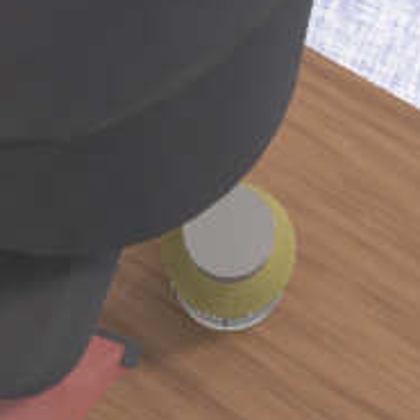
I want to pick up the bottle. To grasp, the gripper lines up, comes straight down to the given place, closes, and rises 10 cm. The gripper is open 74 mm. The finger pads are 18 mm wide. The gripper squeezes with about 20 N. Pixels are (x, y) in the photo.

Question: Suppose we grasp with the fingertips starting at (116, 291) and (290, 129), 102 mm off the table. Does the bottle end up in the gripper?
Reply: Yes
